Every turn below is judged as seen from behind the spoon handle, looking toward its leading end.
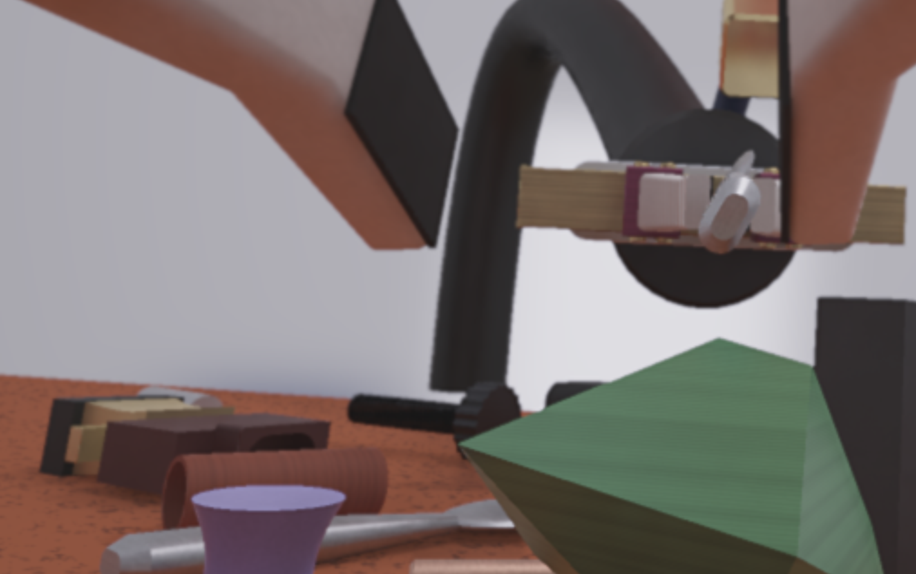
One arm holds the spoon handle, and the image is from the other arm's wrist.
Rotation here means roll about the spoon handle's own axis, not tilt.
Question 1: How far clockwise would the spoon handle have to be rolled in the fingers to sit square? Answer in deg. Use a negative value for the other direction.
27.1
